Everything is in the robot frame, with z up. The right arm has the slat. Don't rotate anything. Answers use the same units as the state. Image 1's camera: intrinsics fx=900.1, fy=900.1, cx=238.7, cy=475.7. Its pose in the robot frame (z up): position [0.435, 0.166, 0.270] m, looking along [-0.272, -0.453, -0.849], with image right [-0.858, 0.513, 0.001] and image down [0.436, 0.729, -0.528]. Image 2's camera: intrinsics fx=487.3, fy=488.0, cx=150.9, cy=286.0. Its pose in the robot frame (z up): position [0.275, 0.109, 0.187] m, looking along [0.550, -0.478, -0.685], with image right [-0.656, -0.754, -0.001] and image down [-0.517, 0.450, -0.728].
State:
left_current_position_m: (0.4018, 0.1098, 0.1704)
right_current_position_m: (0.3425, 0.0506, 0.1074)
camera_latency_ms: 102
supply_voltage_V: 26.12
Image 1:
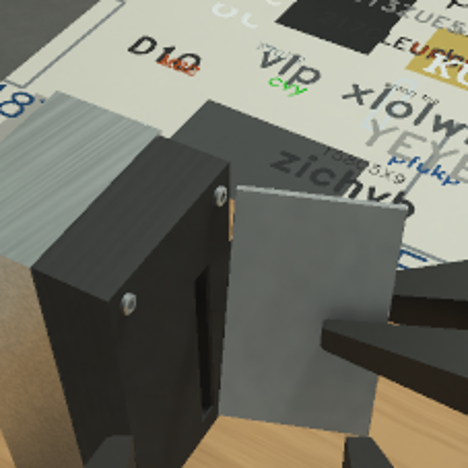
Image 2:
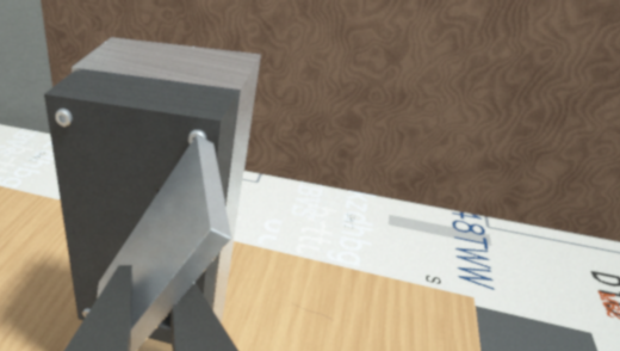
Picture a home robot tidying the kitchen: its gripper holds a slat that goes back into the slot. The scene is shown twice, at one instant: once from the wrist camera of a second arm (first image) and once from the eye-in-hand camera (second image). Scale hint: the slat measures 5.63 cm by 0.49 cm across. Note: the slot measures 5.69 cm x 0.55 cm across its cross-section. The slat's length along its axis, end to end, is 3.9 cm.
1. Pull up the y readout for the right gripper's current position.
0.0506 m
